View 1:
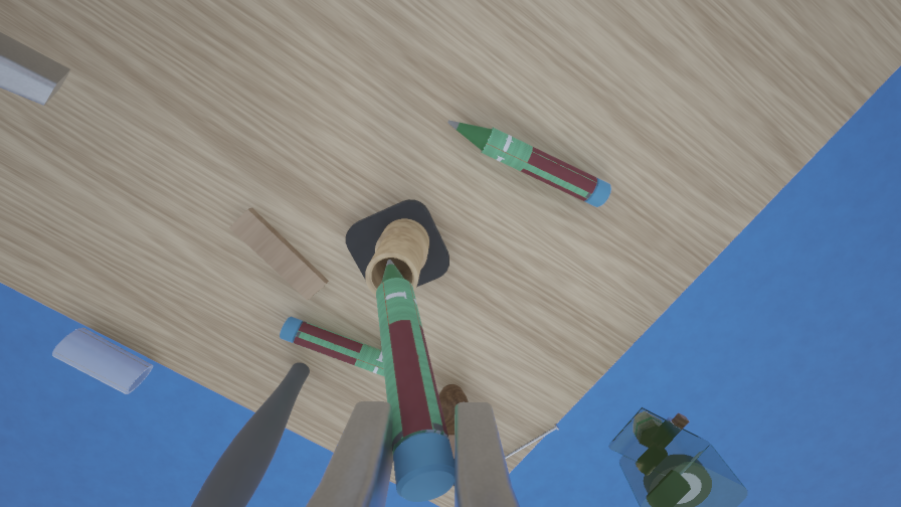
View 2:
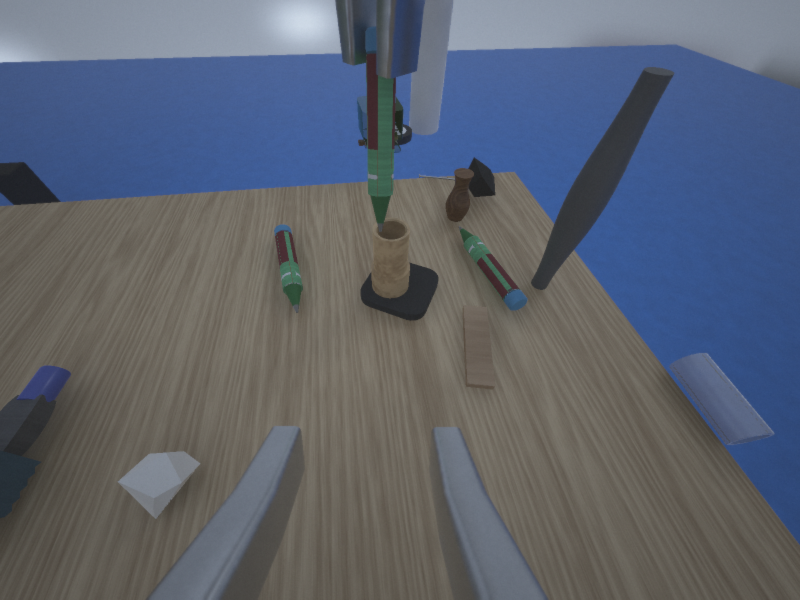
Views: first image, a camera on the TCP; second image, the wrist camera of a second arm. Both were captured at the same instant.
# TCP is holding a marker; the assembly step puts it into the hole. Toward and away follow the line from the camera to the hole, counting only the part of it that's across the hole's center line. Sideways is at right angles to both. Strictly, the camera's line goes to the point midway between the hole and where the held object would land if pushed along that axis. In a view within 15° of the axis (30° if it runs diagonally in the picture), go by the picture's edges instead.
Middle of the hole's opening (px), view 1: (391, 277)
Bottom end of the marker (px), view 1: (389, 260)
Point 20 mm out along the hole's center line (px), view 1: (384, 297)
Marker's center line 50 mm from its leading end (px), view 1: (403, 343)
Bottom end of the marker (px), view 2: (380, 231)
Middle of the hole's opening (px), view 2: (391, 228)
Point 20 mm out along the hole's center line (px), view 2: (391, 201)
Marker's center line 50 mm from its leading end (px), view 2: (380, 141)
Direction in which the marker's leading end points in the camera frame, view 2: [-0.02, 0.85, 0.52]
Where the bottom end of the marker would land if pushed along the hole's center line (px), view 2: (380, 235)
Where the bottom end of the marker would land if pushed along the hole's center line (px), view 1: (390, 258)

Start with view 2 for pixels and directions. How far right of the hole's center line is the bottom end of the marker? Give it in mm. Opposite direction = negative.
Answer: -7

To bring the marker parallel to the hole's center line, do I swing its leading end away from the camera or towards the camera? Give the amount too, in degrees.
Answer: Away, 19°

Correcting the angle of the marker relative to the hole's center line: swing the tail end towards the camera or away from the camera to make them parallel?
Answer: Towards

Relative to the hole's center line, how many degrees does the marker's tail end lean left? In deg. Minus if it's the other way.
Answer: -1

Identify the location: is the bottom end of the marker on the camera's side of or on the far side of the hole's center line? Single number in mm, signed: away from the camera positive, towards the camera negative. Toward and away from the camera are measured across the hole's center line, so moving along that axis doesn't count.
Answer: -6

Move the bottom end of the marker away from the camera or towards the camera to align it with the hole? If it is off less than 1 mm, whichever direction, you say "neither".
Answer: Away
